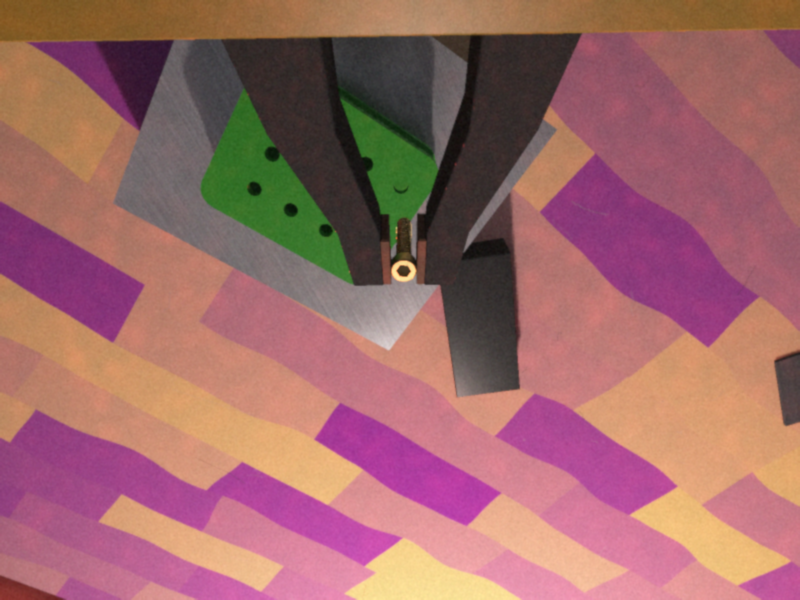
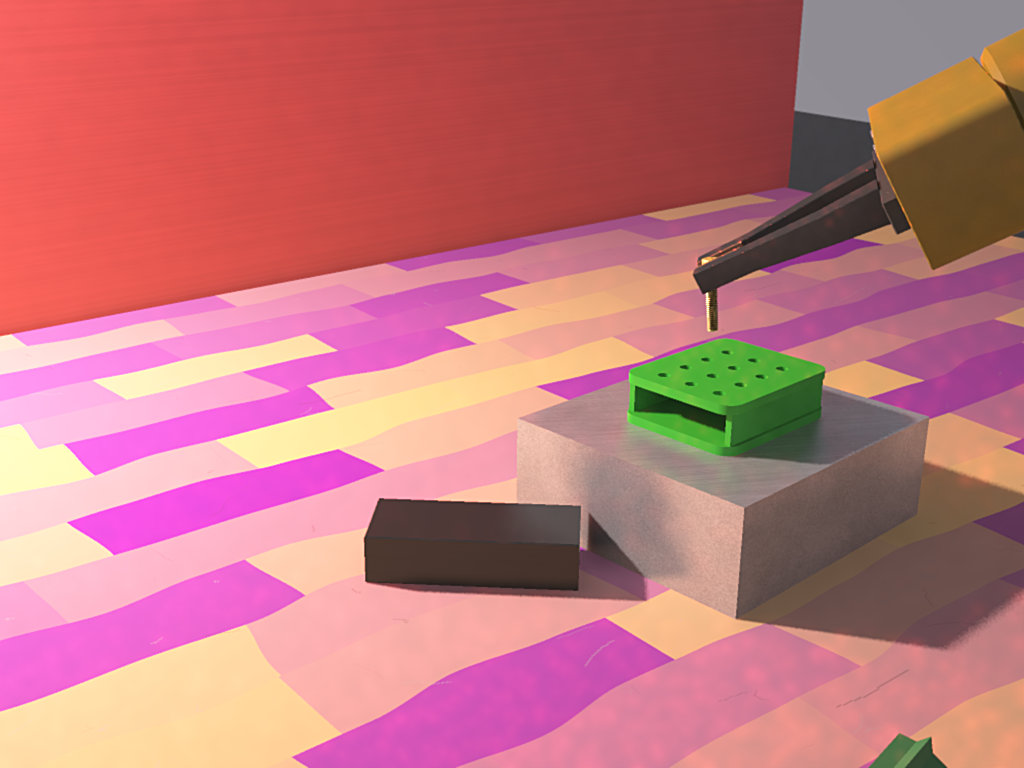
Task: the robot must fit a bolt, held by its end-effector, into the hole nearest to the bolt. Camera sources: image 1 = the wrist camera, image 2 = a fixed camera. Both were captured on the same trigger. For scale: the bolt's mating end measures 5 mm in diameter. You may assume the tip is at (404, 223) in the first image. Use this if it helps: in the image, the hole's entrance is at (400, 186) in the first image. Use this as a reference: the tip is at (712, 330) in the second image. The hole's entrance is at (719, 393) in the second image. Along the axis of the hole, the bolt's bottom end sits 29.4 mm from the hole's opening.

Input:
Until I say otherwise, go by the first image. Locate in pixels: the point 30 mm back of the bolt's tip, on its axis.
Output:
(403, 267)
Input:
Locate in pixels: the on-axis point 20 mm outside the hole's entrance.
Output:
(400, 202)
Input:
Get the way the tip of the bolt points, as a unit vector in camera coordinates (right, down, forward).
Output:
[0.01, -0.55, 0.83]
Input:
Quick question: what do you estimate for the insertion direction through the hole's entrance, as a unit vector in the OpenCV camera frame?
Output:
[0.00, -0.48, 0.88]
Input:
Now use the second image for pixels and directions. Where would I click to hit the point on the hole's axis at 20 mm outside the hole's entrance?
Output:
(722, 350)
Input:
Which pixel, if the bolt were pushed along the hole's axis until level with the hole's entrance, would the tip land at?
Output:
(708, 393)
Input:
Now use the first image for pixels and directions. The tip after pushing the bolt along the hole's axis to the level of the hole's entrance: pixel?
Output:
(403, 197)
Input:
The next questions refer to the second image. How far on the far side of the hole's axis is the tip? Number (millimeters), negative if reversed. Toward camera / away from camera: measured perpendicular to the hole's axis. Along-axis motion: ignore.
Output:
-0.9
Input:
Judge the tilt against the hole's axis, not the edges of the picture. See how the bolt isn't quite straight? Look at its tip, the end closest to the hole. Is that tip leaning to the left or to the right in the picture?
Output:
Right
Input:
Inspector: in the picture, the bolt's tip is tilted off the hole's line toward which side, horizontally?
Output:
Right
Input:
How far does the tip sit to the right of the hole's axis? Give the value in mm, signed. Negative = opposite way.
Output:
-4.6
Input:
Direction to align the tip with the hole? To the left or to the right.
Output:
right
